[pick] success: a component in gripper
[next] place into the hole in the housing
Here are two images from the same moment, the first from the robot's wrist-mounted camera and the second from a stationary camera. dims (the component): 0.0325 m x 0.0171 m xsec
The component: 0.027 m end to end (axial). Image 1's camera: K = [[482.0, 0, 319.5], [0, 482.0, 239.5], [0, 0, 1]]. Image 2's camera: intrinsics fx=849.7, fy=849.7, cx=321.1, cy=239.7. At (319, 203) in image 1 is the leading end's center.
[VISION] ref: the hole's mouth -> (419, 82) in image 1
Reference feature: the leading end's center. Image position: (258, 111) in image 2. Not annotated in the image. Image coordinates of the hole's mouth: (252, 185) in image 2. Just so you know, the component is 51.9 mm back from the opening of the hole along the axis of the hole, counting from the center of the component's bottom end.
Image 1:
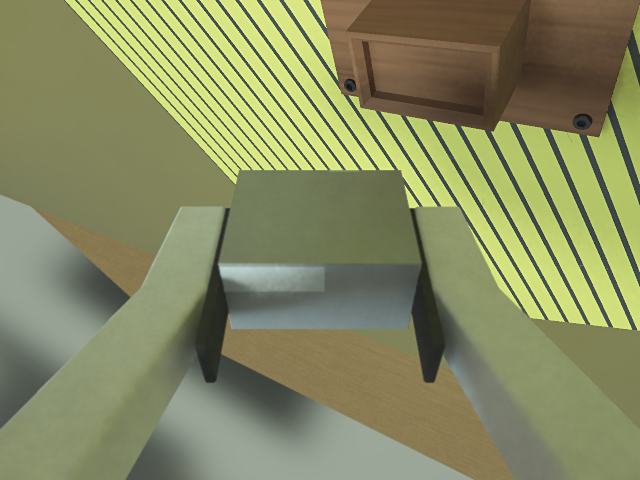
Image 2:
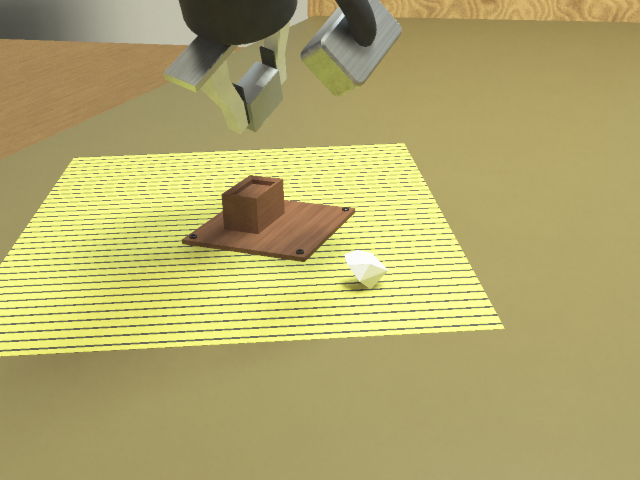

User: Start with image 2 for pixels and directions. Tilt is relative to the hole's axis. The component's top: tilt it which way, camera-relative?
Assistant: Away from the camera.
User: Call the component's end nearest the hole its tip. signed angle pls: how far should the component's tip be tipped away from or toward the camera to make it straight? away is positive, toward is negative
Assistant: -33°
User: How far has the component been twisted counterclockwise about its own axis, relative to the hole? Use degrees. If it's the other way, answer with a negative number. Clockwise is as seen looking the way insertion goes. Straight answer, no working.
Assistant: -10
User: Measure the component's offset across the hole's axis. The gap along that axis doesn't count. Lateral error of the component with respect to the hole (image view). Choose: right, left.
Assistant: Right
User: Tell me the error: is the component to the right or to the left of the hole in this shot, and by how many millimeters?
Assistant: To the right, 6.6 millimeters
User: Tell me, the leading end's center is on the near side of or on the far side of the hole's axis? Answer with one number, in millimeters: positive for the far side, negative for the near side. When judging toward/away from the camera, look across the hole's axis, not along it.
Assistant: -3.5
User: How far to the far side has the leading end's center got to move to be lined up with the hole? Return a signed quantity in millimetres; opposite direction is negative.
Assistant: 3.5
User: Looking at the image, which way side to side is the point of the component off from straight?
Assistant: Right
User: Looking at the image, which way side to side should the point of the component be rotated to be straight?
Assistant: Left
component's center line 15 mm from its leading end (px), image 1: (319, 252)
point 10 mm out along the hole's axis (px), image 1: (404, 106)
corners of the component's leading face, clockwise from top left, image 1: (238, 169), (401, 169), (392, 233), (247, 233)
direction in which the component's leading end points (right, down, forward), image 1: [0.00, -0.68, 0.74]
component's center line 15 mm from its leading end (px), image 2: (255, 95)
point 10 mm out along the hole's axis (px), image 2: (252, 171)
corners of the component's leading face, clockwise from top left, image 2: (261, 90), (283, 99), (255, 132), (233, 123)
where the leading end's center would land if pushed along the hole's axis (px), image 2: (262, 187)
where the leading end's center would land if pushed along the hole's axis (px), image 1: (417, 58)
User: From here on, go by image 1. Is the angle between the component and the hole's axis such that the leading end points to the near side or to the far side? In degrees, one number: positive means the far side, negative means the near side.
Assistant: 27
